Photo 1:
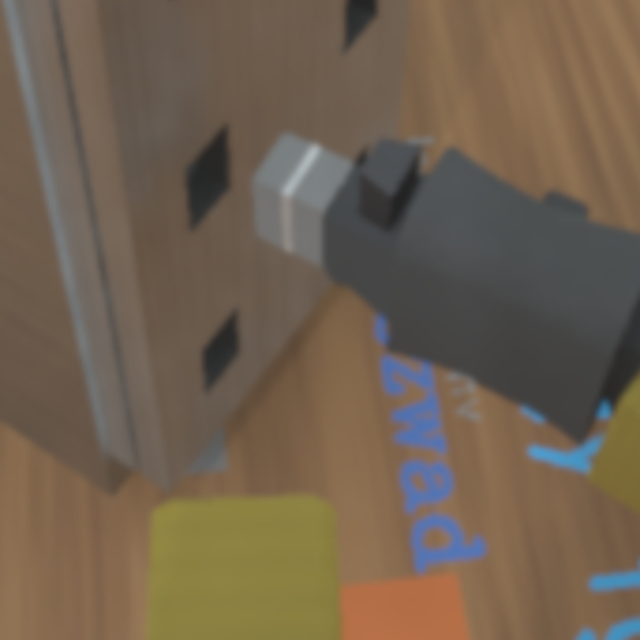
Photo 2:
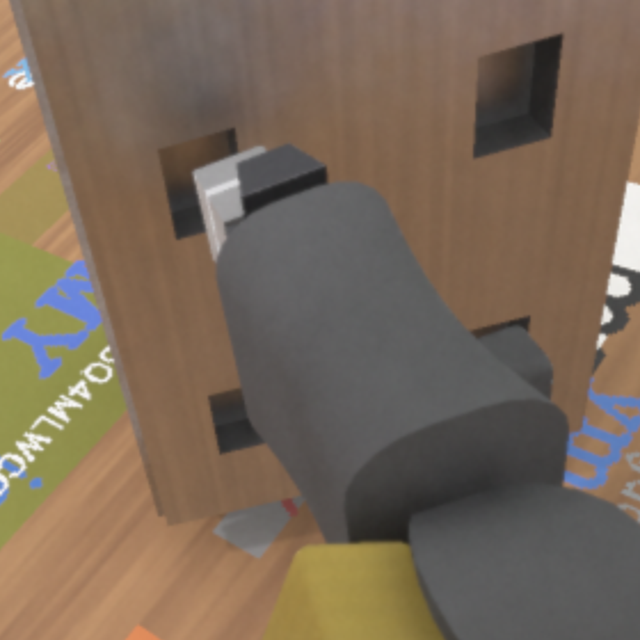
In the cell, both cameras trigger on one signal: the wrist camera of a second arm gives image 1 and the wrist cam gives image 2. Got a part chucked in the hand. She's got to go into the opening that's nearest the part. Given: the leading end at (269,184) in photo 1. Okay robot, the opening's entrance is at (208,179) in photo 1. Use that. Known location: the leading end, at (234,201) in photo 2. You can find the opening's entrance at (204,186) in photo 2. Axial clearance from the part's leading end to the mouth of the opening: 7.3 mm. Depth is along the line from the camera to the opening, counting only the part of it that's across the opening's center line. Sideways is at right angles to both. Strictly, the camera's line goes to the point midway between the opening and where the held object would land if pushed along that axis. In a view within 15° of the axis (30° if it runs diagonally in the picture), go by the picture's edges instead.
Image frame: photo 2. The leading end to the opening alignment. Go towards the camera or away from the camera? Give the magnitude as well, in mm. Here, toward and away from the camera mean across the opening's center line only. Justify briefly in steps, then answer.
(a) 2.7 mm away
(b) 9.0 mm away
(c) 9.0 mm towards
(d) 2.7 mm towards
Photo 2: leading end at (234,201), opening at (204,186)
Photo 1: leading end at (269,184), opening at (208,179)
Let g be the gap along the axis, d the offset away from photo 2's camera, and s the offset to the right in photo 2
s ≈ 2.2 mm
In photo 2 it looks 2.6 mm out along the axis: 0.64 g + 0.77 d - 0.01 s = 2.6
In photo 1 it looks 6.1 mm out along the axis: 0.93 g + 0.35 d + 0.11 s = 6.1
Solving: g = 7.3 mm, d = -2.7 mm
So: a
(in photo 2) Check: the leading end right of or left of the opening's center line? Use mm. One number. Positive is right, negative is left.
2.2
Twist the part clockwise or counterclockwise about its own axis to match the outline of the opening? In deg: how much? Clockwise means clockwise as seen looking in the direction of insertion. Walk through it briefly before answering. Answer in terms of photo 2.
Across its leading end, its midline runs from (203,213) to (266,189)
Matched to the opening, that would run from (203,212) to (266,190)
So it's rolled about 2° counterclockwise
So: Clockwise, 2°
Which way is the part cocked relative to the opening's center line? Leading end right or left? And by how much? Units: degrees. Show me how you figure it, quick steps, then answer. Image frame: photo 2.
Leading end at (234,201)
30 mm back along its center line: (373,418)
If it were straight, that would be at (338,427)
The difference has a component of 35.9 px right
At about 13.31 px/mm, that's 35.9 / 13.31 = 2.7 mm
Its rear end leans asin(2.7 / 30) = 5° that way, so its leading end points left
So: Left, 5°
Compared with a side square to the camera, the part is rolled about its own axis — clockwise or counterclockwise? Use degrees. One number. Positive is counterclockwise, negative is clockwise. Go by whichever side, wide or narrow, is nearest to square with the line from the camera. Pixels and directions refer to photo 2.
-15
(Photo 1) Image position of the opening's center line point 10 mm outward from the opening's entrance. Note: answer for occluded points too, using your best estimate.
(280,220)
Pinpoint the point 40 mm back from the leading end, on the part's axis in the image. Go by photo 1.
(602,338)
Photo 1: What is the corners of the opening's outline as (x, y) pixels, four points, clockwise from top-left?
(227,121), (231,187), (190,235), (184,170)
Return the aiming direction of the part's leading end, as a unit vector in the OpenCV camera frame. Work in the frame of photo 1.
[-0.87, -0.38, 0.30]
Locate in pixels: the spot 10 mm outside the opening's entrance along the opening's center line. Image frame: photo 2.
(229,244)
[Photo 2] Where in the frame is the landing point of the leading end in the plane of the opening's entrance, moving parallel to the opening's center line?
(216,160)
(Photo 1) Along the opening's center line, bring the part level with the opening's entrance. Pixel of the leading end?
(216,154)
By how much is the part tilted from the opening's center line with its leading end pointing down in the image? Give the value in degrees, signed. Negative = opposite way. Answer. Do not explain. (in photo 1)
5
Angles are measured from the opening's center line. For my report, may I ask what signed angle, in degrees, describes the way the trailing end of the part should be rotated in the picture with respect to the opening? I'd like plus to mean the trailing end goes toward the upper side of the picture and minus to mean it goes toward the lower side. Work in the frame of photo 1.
-5°
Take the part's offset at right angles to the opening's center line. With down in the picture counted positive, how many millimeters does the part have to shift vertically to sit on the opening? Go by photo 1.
2.9 mm
